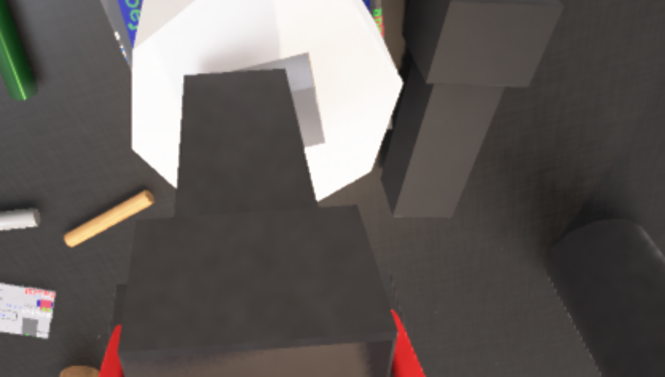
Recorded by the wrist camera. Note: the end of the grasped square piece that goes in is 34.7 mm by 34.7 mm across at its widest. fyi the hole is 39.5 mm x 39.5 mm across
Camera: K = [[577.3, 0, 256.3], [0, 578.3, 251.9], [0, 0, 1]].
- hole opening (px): (266, 113)
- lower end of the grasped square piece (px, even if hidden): (237, 115)
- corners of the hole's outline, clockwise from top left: (199, 79), (308, 51), (326, 143), (229, 165)
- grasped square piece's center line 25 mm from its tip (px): (240, 152)
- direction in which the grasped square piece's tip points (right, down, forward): [-0.07, -0.66, 0.75]
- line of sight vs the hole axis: 32 degrees
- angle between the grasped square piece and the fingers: 6 degrees
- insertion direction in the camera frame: [-0.05, -0.71, 0.70]
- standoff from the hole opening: 7 mm
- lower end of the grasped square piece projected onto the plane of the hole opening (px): (236, 104)
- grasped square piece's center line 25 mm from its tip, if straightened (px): (239, 157)
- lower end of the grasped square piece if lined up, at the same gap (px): (267, 124)

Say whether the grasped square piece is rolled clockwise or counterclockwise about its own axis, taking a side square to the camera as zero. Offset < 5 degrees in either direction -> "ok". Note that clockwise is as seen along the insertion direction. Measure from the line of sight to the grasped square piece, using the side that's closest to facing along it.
ok

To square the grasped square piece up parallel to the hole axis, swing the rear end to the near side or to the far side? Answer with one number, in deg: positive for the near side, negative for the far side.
-4

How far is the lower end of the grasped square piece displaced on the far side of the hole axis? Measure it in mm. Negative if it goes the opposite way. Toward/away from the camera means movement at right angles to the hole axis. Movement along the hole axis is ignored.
-5

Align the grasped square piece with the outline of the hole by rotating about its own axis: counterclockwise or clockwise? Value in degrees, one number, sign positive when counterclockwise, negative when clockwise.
12

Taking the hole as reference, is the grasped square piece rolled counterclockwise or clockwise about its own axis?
clockwise
